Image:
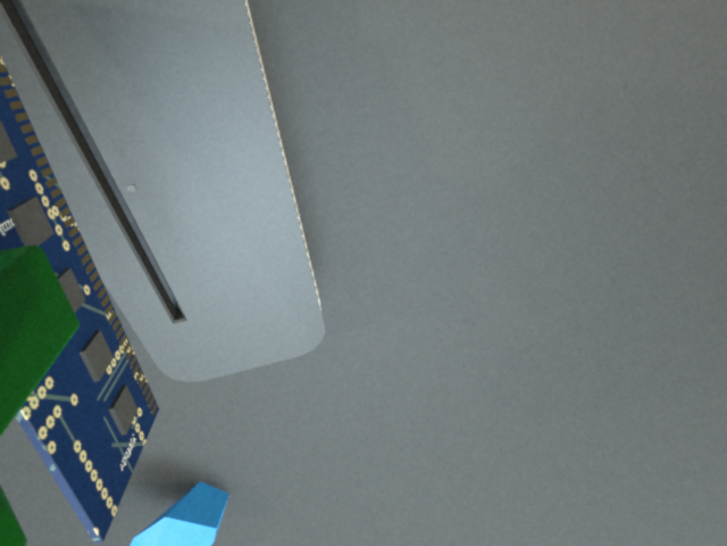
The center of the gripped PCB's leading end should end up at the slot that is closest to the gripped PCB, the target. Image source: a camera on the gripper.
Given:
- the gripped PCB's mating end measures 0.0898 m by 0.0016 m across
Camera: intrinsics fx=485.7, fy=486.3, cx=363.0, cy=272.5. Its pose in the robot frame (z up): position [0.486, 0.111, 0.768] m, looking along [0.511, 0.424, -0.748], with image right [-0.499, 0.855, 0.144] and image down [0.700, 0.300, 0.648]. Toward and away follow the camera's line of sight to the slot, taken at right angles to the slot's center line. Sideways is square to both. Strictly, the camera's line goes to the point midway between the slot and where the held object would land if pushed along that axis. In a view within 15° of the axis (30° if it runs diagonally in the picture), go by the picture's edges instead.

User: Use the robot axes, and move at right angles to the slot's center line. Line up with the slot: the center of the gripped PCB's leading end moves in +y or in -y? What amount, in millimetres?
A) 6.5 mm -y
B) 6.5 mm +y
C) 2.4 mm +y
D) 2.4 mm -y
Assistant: C

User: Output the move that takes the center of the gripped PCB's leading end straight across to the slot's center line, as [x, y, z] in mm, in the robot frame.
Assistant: [0.3, 2.4, -0.2]

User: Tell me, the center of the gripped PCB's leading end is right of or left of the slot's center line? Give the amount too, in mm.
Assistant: Left, 2.4 mm

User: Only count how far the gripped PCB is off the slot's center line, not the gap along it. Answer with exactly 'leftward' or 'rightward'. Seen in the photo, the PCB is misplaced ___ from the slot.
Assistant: leftward

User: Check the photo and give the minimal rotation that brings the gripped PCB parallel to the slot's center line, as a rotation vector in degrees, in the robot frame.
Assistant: [-14, 8, -1]

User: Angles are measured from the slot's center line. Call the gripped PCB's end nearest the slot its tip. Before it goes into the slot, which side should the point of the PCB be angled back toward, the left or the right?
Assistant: It should be angled back toward the left.

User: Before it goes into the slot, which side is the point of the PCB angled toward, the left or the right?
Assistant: It's angled toward the right.

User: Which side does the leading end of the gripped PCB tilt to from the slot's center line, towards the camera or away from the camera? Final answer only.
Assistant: Away

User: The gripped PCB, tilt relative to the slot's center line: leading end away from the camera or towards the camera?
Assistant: Away
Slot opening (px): (110, 192)
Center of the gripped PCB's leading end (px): (80, 241)
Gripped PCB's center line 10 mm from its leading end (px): (57, 262)
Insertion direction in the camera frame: [-0.23, -0.63, 0.74]
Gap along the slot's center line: 21.9 mm
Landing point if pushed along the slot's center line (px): (99, 187)
